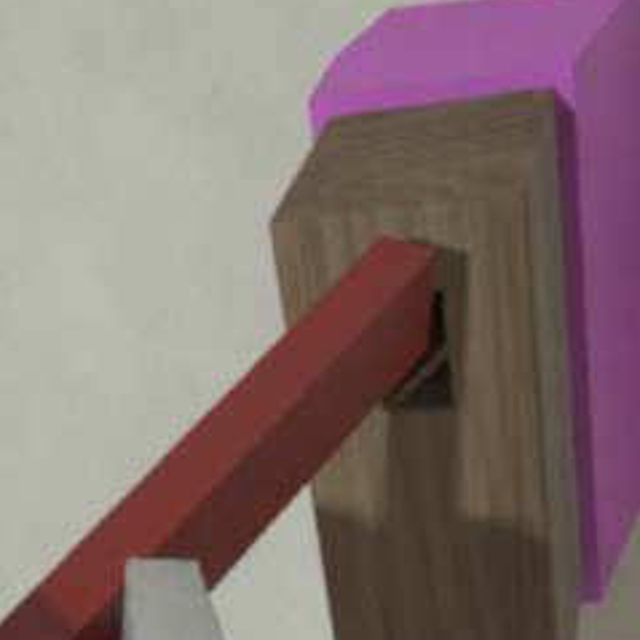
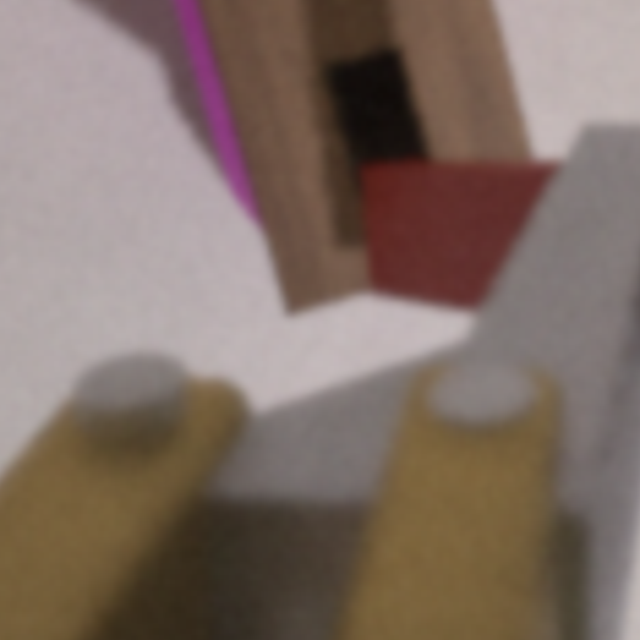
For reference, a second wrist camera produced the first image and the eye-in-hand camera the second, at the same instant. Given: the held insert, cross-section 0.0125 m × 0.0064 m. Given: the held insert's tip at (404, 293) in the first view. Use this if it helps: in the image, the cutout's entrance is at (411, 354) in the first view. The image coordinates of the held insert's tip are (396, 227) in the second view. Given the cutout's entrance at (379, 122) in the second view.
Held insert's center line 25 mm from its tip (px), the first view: (288, 418)
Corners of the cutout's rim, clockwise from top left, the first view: (368, 298), (441, 291), (453, 408), (382, 413)
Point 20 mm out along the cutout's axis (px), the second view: (389, 165)
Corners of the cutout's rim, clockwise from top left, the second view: (320, 66), (400, 45), (436, 177), (357, 200)
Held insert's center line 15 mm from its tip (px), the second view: (456, 232)
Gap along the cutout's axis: 5.5 mm
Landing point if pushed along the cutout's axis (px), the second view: (393, 214)
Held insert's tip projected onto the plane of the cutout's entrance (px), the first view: (411, 273)
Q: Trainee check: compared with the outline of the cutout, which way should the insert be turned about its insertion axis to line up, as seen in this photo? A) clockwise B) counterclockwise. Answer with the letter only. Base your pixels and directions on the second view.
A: B
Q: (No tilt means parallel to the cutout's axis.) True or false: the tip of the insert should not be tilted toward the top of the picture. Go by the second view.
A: False
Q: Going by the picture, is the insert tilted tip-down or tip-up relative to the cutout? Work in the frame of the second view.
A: tip-down
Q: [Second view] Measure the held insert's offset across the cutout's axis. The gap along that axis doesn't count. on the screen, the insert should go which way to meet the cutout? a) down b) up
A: b
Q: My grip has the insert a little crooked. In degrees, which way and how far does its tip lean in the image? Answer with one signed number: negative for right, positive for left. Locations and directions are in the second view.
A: 18°
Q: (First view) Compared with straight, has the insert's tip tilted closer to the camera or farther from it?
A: Closer to the camera.
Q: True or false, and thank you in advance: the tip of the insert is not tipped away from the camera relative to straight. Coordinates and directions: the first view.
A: True
